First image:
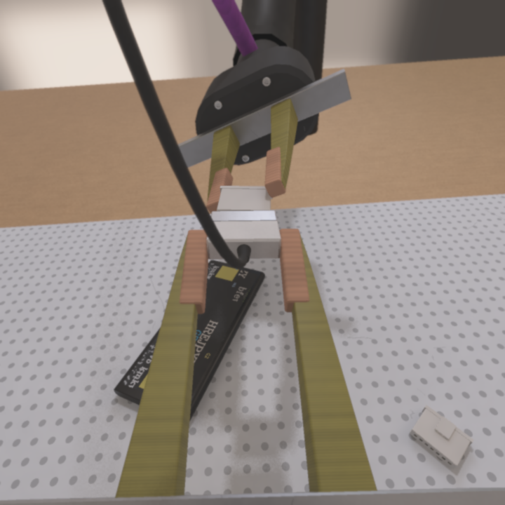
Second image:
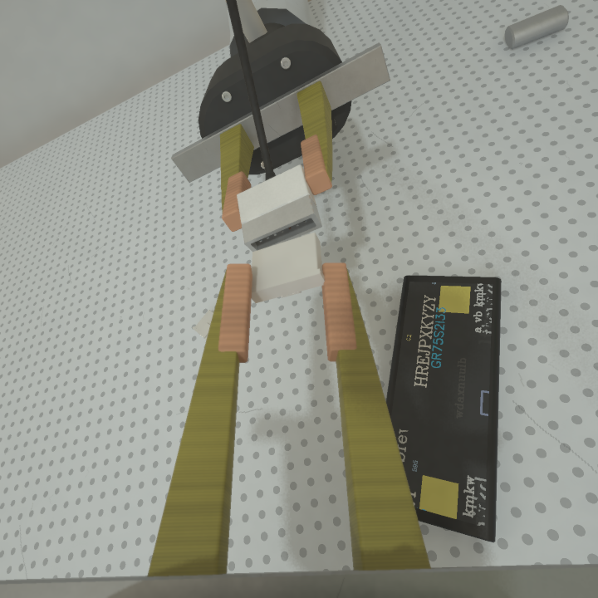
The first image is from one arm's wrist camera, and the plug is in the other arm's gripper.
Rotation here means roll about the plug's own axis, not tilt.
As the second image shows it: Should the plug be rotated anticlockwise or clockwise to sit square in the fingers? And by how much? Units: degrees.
24 degrees clockwise
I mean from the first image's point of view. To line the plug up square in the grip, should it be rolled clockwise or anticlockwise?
Anticlockwise
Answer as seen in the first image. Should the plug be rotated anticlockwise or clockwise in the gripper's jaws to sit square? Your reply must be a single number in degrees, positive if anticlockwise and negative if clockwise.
+24
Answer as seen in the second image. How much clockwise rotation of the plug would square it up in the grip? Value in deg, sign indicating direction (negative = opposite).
+24
